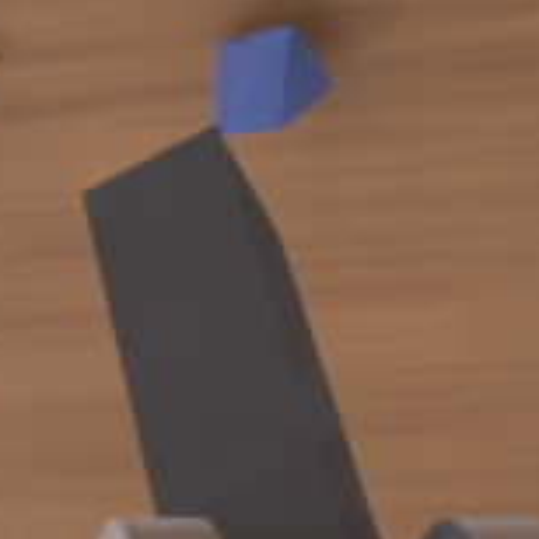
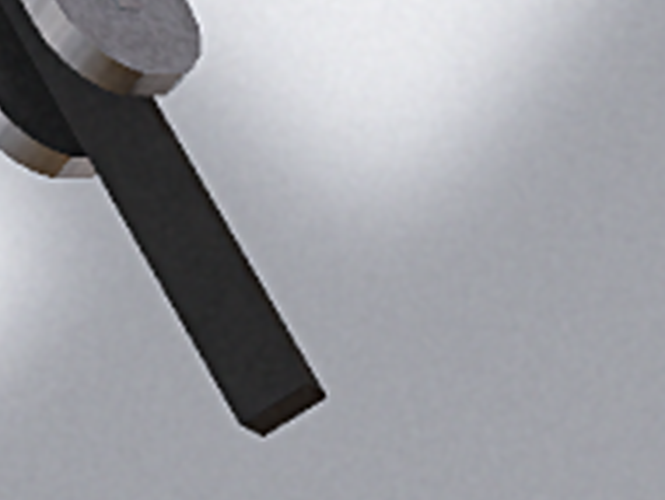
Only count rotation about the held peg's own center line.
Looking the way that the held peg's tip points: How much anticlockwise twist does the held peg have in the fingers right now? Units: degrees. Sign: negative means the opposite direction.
31.9
